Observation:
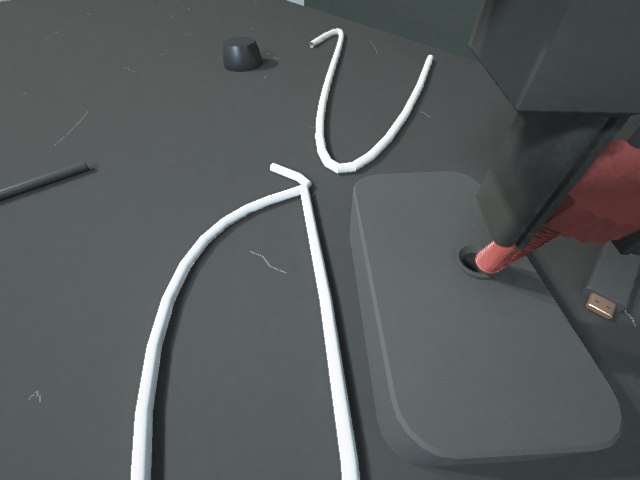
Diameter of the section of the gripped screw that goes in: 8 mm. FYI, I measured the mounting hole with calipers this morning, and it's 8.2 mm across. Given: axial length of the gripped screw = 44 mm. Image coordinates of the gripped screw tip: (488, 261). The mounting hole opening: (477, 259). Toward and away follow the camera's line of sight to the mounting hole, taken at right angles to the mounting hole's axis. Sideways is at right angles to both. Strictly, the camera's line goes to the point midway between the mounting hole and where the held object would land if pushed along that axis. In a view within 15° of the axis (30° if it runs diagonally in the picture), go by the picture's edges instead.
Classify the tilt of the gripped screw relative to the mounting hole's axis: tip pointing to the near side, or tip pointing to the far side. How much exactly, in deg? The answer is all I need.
far side, 13°

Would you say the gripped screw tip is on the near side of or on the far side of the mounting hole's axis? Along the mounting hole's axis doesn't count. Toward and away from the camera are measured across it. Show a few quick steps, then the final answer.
Tip at (488, 261), mounting hole at (477, 259)
Gap along the axis ≈ 3.4 mm
Pushed straight in, it lands at (483, 268)
Its miss has a component of 5.2 px to the near side
Scale that way ≈ 2.25 px/mm
Offset = 5.2 / 2.25 = 2.3 mm
Final answer: near side

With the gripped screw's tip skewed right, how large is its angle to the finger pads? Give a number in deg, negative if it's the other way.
-1

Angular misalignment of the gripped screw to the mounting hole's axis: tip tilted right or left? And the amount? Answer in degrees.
left, 10°
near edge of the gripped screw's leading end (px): (481, 270)
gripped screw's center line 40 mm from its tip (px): (593, 189)
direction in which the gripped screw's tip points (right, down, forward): [0.04, 0.41, 0.91]
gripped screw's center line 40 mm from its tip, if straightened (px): (567, 147)
